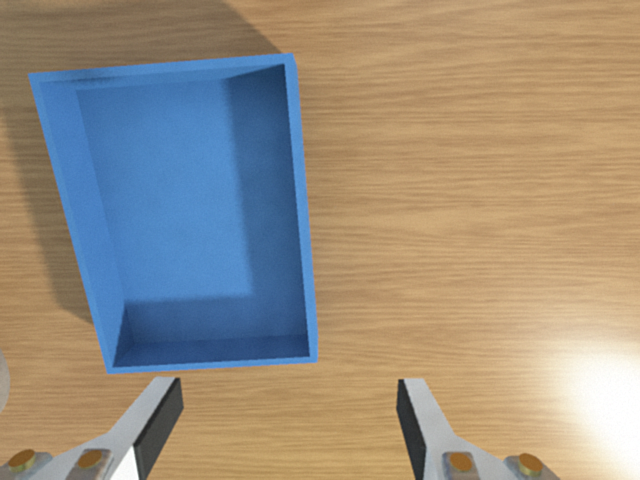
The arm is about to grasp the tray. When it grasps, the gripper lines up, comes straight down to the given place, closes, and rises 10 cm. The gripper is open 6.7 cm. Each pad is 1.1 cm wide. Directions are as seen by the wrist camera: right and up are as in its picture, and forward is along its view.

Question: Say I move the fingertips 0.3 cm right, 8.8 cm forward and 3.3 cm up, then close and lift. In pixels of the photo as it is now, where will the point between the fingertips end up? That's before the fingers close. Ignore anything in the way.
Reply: [309, 265]

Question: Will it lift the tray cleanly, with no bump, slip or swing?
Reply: Yes

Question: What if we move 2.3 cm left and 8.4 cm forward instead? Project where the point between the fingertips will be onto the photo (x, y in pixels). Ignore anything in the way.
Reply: [260, 326]

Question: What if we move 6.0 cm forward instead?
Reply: [300, 339]

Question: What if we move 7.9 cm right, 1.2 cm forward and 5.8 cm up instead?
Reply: [520, 211]

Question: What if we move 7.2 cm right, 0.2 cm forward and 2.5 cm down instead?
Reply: [517, 468]
